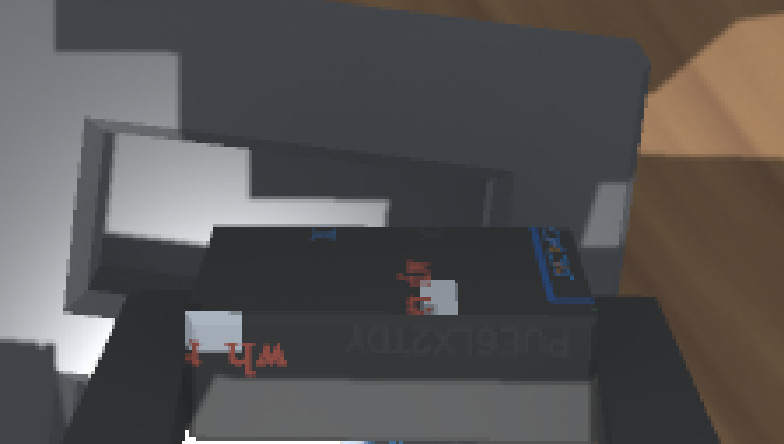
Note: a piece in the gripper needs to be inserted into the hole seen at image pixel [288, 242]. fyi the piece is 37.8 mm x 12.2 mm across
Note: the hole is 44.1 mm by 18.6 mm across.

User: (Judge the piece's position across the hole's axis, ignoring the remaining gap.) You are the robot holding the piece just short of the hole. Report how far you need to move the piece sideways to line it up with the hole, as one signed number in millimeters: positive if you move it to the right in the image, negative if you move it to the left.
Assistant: -11.6 mm
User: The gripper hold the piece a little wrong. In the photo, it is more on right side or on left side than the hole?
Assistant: Right side
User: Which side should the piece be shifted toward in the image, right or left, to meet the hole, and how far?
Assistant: Left, 11.6 mm
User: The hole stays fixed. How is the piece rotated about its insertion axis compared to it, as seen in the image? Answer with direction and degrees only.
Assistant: counterclockwise 7 degrees
